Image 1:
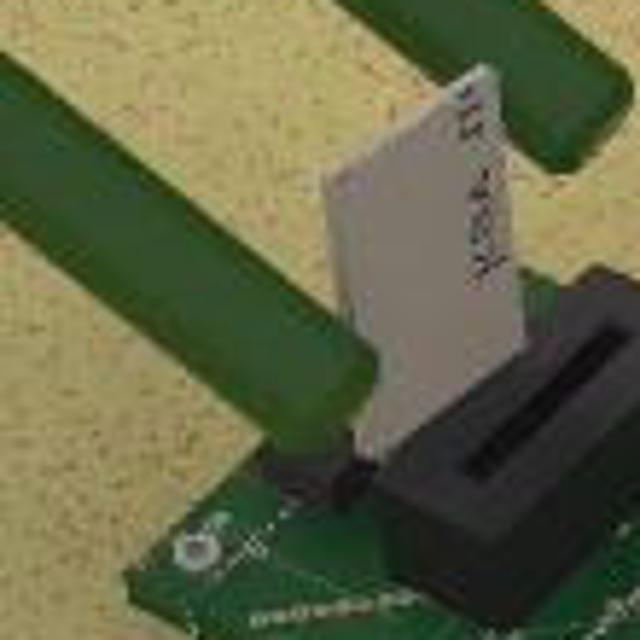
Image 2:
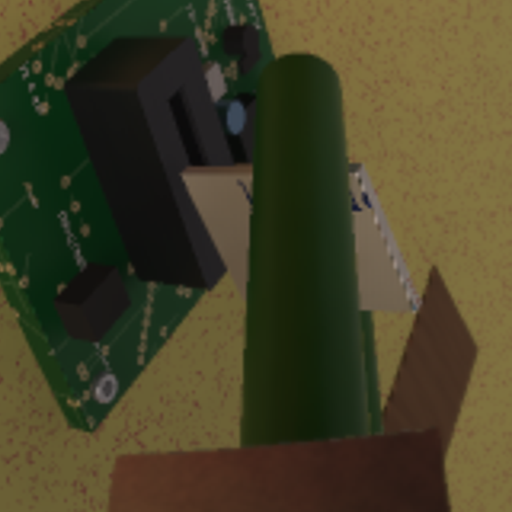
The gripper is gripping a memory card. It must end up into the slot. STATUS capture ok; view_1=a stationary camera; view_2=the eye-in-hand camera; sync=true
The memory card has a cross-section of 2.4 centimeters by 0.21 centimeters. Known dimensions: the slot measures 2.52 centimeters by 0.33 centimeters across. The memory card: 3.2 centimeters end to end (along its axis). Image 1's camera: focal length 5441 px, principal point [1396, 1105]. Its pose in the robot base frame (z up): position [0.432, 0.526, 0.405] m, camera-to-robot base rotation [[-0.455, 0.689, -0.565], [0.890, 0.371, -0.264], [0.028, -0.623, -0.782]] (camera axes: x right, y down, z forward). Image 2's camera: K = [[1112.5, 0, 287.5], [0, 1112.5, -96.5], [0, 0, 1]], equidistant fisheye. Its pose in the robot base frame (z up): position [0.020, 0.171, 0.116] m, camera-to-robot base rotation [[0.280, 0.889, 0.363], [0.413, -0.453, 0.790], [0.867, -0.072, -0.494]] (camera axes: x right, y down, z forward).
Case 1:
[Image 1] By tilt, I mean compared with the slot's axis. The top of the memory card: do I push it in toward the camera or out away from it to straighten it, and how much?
In toward the camera, 10 degrees
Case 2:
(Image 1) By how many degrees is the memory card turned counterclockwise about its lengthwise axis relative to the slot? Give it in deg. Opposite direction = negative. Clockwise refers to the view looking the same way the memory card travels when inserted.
0
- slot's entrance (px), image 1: [545, 397]
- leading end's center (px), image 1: [442, 400]
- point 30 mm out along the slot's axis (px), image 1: [516, 172]
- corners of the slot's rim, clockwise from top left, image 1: [455, 465], [607, 319], [634, 331], [481, 478]
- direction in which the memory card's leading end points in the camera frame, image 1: [-0.01, 0.75, 0.66]
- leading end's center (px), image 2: [215, 235]
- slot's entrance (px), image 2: [200, 166]
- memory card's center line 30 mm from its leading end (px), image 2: [378, 240]
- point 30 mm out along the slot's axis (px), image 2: [378, 176]
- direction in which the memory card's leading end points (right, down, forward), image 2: [-0.77, 0.16, 0.62]
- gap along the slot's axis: 3 mm
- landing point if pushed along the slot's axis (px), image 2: [197, 233]
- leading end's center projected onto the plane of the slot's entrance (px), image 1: [446, 424]
